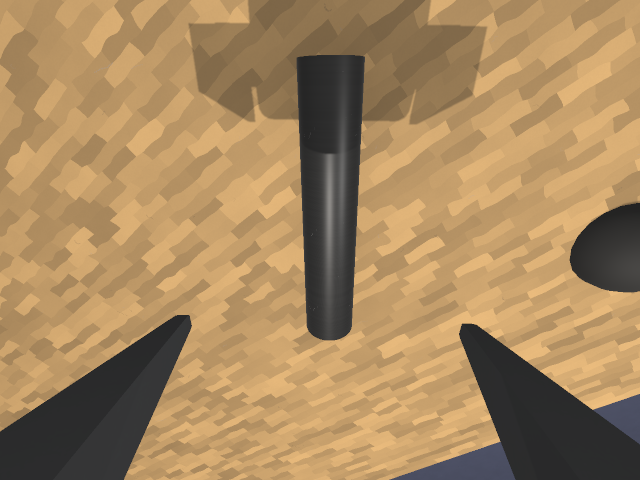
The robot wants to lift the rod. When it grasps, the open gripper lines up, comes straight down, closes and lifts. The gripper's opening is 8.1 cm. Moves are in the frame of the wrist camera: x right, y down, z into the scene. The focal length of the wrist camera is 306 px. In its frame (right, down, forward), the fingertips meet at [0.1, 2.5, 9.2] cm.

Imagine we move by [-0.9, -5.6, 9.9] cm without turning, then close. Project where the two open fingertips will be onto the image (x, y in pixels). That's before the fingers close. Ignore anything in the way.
[242, 190] and [372, 192]

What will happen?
It's held firmly, and lifts cleanly.
